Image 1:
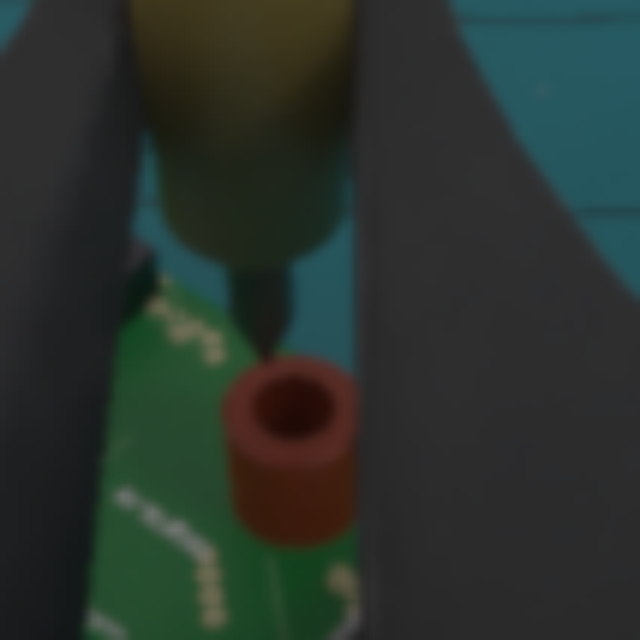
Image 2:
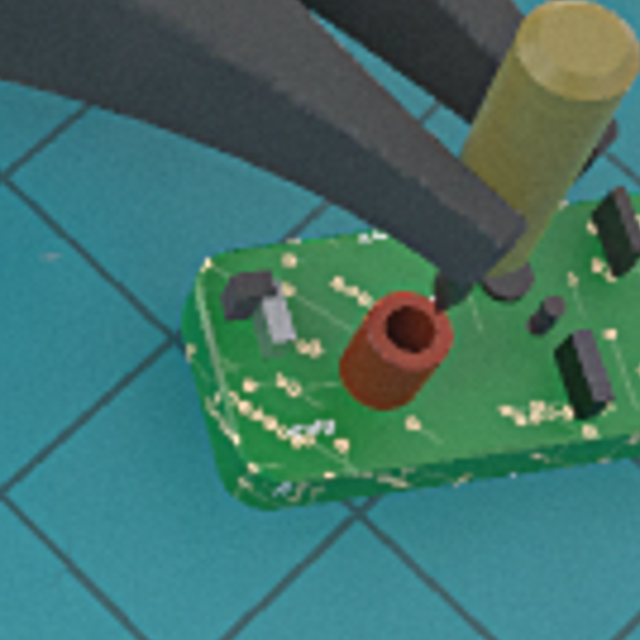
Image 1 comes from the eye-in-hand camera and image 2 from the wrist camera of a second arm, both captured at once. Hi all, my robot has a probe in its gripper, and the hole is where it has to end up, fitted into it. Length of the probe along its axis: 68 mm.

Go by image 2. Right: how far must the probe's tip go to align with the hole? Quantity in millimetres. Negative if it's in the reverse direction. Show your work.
Tip at [438, 311], hole at [410, 329]
Gap along the axis ≈ 4.9 mm
Pushed straight in, it lands at [428, 325]
Its miss has a component of 18.4 px right
Scale that way ≈ 7.2 px/mm
Offset = 18.4 / 7.2 = 2.6 mm
Answer: -2.6

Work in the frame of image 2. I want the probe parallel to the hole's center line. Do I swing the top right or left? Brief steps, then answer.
Tip at [438, 311]
50 mm back along its center line: [539, 123]
If it were straight, that would be at [560, 140]
The difference has a component of 17.8 px left
At about 8.6 px/mm, that's 17.8 / 8.6 = 2.1 mm
Its top leans asin(2.1 / 50) = 2° that way, so its tip points right
Answer: Right

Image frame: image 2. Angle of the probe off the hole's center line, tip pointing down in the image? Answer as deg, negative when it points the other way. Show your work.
Tip at [438, 311]
50 mm back along its center line: [539, 123]
If it were straight, that would be at [560, 140]
The difference has a component of 18.2 px up in the image
At about 7.69 px/mm, that's 18.2 / 7.69 = 2.4 mm
Its top leans asin(2.4 / 50) = 3° that way, so its tip points down in the image
Answer: 3

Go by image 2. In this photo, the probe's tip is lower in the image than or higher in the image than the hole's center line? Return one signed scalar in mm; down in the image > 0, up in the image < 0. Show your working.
Tip at [438, 311], hole at [410, 329]
Gap along the axis ≈ 4.9 mm
Pushed straight in, it lands at [428, 325]
Its miss has a component of 3.5 px up in the image
Scale that way ≈ 6.69 px/mm
Offset = 3.5 / 6.69 = 0.5 mm
Answer: -0.5
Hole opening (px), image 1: [293, 407]
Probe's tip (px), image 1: [265, 362]
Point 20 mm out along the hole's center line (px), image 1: [289, 265]
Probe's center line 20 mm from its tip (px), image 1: [255, 222]
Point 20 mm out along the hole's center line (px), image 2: [451, 269]
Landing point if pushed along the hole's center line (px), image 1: [267, 393]
